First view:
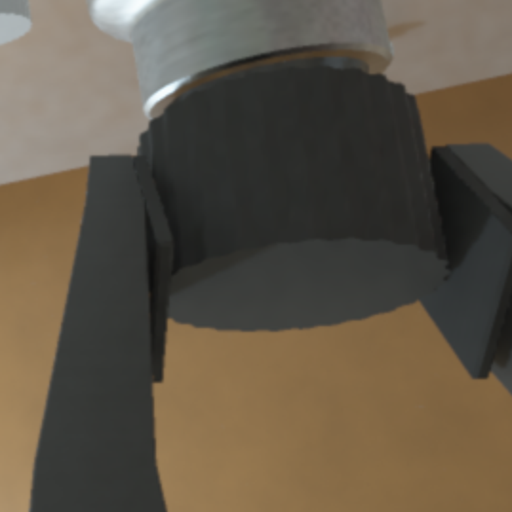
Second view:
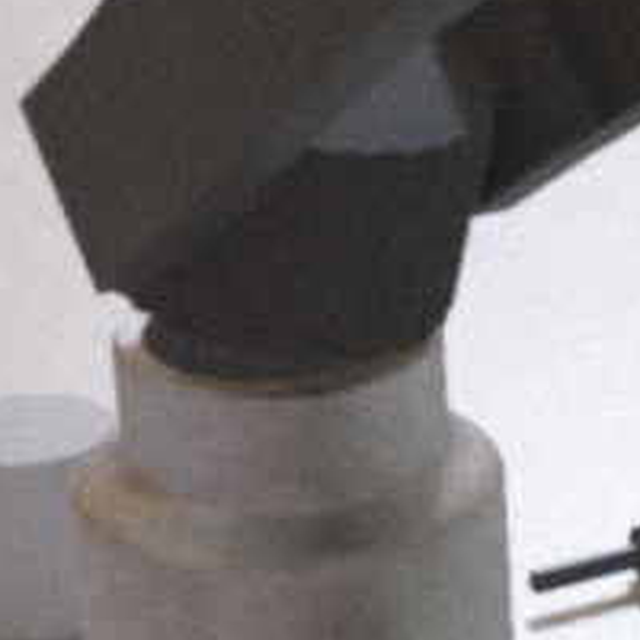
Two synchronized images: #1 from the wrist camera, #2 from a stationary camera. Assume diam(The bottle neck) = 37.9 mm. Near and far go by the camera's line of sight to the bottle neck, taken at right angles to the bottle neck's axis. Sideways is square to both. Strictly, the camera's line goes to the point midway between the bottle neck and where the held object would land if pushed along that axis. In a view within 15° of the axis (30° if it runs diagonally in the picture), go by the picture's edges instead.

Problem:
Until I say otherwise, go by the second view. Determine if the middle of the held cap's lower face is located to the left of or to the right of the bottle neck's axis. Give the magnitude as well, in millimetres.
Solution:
Left, 0.2 mm
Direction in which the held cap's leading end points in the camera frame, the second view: [-0.24, 0.84, 0.49]
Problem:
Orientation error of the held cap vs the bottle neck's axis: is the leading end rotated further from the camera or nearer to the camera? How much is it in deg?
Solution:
Further, 7 degrees
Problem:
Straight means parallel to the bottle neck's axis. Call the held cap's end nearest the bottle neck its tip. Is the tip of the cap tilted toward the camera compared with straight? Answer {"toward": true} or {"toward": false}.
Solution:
{"toward": false}
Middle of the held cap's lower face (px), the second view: (272, 267)
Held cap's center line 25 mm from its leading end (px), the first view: (291, 284)
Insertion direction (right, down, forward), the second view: [0.00, 0.90, 0.44]
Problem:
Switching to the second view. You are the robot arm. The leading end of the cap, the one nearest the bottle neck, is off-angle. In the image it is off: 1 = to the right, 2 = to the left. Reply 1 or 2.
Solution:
2
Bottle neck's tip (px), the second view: (278, 327)
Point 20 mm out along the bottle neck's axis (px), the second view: (265, 163)
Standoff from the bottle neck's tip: 7.3 mm
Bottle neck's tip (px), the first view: (264, 92)
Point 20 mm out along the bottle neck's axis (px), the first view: (286, 214)
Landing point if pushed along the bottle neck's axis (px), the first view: (263, 93)
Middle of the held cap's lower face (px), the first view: (272, 137)
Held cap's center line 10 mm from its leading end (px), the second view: (286, 190)
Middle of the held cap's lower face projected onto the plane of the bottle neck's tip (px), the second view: (276, 326)
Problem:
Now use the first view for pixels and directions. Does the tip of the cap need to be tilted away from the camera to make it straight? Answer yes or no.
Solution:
no
